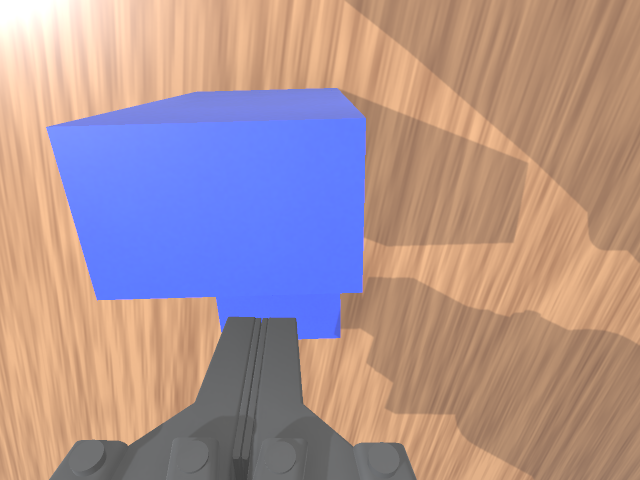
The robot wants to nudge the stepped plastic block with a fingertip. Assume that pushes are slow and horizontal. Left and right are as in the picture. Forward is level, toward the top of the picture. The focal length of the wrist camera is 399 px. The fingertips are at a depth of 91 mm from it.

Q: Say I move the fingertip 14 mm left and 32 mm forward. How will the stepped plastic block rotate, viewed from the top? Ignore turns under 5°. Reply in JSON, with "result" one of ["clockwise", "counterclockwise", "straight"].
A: {"result": "clockwise"}

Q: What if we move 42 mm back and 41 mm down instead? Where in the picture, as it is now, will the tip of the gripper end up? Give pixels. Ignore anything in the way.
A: [283, 367]

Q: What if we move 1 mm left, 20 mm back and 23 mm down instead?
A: [272, 351]

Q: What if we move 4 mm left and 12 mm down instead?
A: [254, 318]
